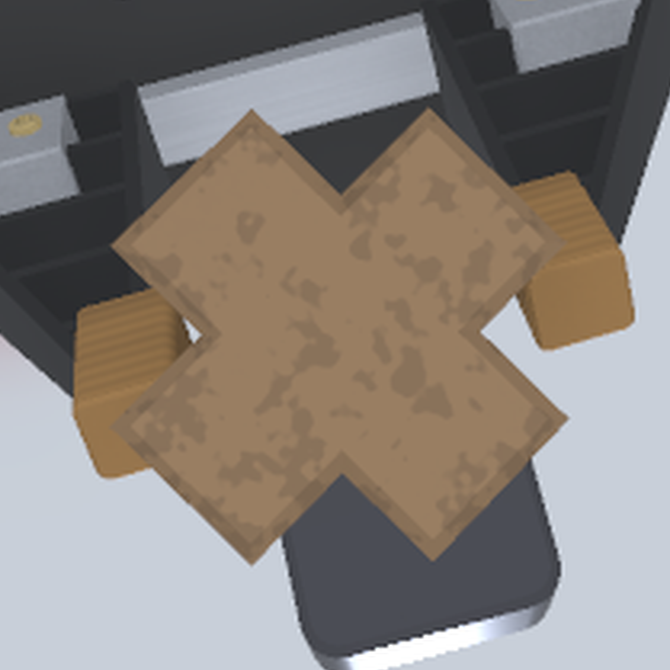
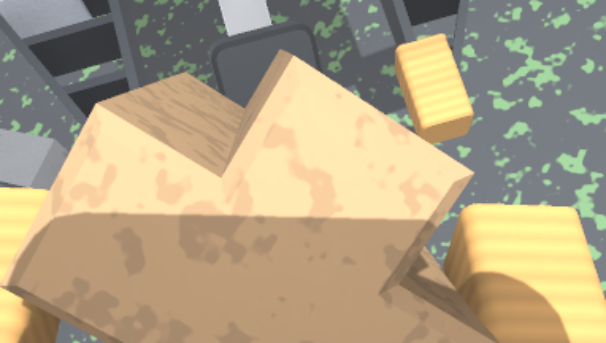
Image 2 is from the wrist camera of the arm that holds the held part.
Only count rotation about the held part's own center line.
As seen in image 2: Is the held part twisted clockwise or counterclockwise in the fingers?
Clockwise
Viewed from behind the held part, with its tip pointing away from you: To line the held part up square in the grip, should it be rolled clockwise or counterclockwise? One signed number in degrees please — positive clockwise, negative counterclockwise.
-30
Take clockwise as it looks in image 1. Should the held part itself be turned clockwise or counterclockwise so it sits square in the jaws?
Clockwise
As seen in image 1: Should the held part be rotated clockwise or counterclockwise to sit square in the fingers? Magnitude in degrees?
30° clockwise
